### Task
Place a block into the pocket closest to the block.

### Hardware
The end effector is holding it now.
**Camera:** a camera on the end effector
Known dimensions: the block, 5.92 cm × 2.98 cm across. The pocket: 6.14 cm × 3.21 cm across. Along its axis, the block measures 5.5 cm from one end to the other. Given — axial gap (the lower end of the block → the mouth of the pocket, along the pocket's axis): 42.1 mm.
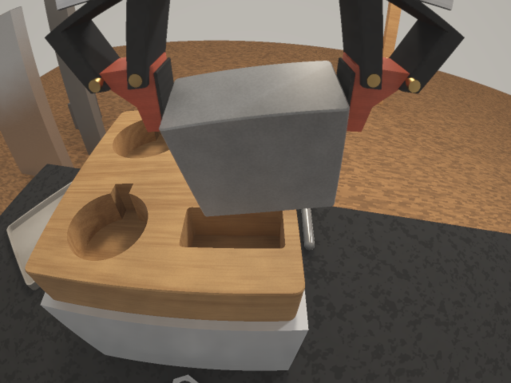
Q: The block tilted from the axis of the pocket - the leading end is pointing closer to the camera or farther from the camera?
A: farther
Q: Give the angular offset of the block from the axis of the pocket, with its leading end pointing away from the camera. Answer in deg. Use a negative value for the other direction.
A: 13
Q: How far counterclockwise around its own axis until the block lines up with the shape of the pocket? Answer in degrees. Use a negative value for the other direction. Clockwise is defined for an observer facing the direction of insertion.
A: 0
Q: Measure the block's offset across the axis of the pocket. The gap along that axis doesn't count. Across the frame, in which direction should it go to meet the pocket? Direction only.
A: left
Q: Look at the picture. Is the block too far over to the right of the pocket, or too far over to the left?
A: right
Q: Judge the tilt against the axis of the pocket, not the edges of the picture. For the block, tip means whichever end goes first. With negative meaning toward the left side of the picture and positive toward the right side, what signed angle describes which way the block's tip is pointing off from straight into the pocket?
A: +8°
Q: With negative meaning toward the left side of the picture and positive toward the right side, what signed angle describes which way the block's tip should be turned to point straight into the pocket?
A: -8°
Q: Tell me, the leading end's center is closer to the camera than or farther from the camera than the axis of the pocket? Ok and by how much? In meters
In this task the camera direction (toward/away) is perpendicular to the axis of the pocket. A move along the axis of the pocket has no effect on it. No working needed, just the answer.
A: closer, 0.0109 m
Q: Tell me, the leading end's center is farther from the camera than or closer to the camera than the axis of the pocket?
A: closer
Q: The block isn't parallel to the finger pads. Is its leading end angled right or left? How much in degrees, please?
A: right, 8°
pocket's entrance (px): (232, 226)
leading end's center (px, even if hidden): (267, 185)
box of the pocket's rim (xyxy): [178, 207, 285, 248]
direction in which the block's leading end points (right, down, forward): [0.13, 0.55, 0.83]
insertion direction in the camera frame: [0.00, 0.72, 0.69]
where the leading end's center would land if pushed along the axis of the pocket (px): (264, 240)
